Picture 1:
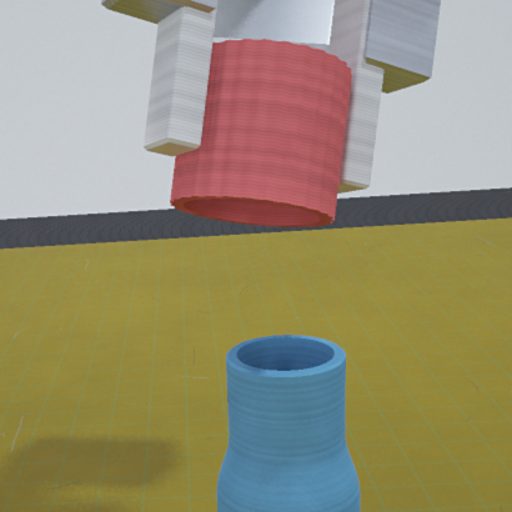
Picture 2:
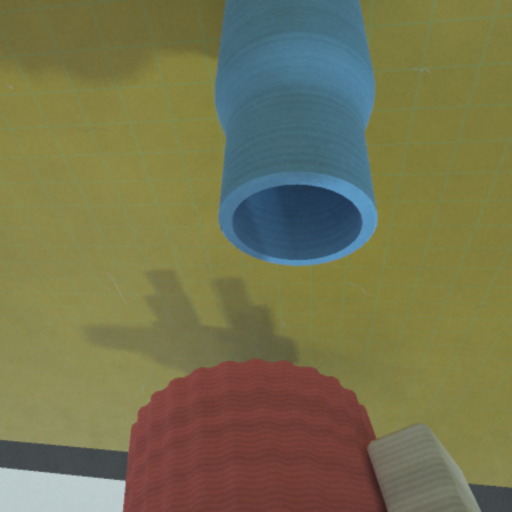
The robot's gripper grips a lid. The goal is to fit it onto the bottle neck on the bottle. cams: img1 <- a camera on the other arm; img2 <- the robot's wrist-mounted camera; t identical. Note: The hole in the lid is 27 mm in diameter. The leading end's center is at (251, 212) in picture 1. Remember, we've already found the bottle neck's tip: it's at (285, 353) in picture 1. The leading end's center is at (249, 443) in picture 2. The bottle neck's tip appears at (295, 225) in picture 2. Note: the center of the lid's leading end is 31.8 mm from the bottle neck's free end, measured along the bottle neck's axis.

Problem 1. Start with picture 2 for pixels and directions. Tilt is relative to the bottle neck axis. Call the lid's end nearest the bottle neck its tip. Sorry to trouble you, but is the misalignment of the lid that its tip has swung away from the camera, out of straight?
Yes

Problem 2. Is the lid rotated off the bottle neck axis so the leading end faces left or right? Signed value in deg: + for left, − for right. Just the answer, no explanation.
9

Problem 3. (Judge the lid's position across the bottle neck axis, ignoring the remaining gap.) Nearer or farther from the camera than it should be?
farther

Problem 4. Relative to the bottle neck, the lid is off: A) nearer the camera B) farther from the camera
B

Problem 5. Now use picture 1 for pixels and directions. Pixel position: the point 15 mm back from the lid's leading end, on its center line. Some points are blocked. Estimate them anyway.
(260, 136)

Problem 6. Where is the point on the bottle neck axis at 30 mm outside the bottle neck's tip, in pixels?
(282, 214)

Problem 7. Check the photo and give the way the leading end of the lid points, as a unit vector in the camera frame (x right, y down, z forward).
[-0.12, 0.99, 0.01]

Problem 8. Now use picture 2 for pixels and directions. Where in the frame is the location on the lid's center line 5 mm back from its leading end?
(254, 480)

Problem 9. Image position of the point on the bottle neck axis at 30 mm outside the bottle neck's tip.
(300, 419)

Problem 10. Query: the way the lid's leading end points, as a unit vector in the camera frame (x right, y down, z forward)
[0.00, -0.47, 0.88]

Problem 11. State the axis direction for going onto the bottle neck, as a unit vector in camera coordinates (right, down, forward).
[0.12, -0.74, 0.66]

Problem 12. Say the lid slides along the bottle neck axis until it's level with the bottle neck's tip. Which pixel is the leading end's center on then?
(256, 245)

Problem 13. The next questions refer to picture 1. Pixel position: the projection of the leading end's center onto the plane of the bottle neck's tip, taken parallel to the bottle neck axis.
(255, 364)

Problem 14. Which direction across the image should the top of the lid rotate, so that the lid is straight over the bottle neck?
Left

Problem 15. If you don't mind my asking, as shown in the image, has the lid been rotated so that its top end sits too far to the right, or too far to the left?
Its top end sits 8° too far to the right.
